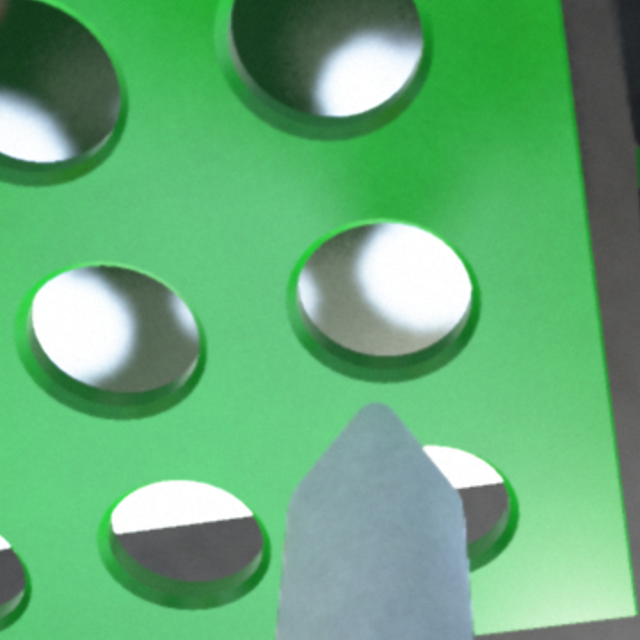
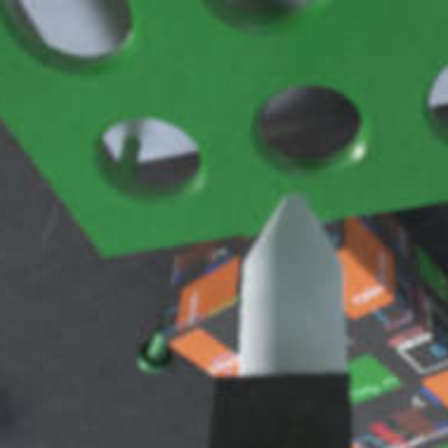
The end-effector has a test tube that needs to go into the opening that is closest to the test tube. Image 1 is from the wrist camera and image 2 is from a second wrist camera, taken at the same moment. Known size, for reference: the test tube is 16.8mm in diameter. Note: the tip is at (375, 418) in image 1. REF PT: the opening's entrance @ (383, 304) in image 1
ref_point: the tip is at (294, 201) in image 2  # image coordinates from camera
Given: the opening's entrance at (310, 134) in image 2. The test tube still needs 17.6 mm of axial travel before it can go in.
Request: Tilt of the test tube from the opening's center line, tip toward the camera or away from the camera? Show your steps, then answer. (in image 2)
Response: If it were straight, the test tube would be seen about 46° from end-on
It's seen about 48° from end-on
Its back end leans 48 - 46 = 2° away from the camera, so its tip points toward the camera
Answer: Toward
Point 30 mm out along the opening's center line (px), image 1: (373, 475)
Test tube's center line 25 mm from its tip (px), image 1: (375, 597)
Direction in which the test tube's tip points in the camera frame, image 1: [-0.04, -0.48, 0.87]
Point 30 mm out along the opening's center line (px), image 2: (311, 256)
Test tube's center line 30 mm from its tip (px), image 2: (293, 346)
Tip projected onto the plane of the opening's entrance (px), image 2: (295, 133)
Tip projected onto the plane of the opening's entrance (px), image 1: (381, 325)
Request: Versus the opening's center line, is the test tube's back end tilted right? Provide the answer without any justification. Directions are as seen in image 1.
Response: Yes
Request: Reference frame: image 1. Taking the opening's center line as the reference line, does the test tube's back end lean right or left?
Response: Right
